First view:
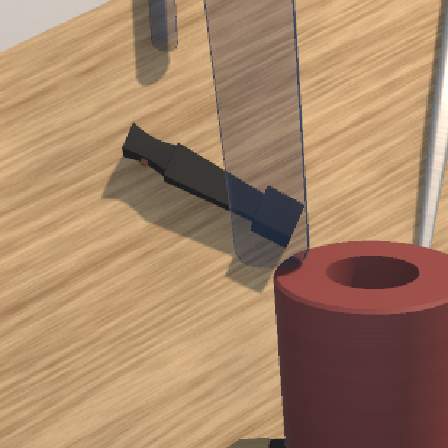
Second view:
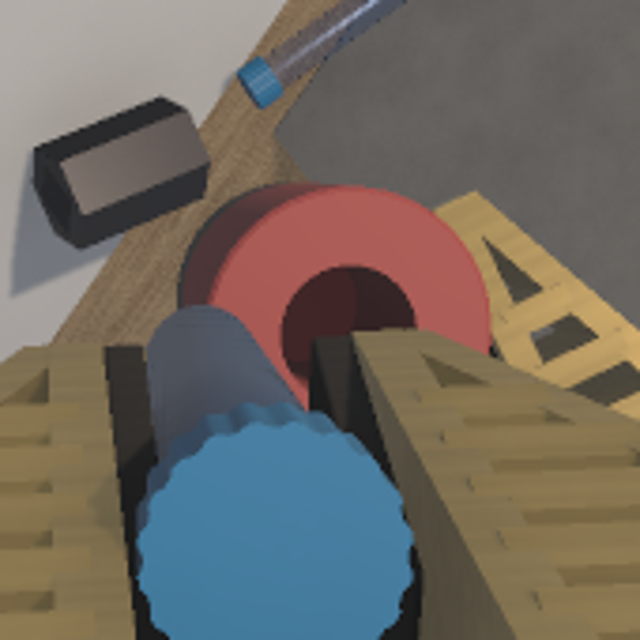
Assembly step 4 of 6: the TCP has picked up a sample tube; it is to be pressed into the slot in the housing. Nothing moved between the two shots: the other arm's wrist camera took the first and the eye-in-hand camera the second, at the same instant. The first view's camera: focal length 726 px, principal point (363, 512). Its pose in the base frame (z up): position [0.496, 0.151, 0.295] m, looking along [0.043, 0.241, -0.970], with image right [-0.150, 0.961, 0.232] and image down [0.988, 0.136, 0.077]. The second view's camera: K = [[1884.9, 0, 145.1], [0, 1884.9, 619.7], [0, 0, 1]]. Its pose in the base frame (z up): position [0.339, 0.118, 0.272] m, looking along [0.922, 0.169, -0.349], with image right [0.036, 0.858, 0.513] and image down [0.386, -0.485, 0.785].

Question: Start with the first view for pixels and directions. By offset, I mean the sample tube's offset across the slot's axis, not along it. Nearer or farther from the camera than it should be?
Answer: farther
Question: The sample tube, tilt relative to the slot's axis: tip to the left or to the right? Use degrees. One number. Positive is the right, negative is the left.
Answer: 1
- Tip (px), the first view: (273, 256)
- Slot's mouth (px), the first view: (372, 271)
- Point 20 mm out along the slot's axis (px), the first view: (375, 77)
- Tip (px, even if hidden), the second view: (201, 359)
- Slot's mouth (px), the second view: (348, 335)
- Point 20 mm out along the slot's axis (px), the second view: (387, 359)
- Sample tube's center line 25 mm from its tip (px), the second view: (215, 397)
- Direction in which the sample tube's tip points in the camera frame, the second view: [-0.01, -0.24, 0.97]
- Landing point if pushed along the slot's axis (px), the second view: (200, 358)
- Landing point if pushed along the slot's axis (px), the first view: (273, 263)
